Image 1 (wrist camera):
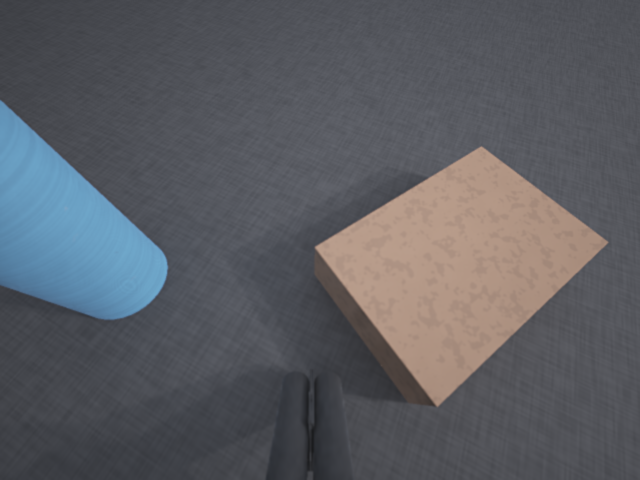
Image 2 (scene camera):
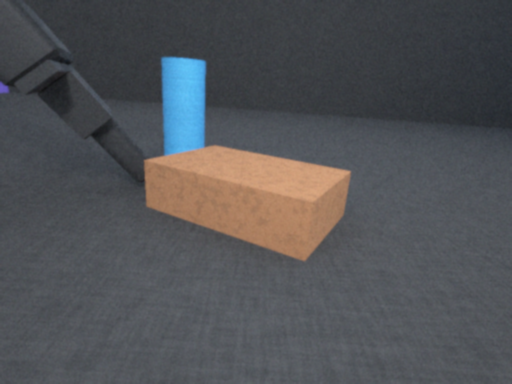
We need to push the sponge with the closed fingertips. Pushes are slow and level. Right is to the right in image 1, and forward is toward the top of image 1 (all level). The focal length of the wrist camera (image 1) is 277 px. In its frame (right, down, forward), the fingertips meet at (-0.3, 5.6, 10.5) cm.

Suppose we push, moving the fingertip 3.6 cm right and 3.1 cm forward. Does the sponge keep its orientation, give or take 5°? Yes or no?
Yes

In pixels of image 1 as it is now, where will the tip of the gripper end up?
(394, 308)
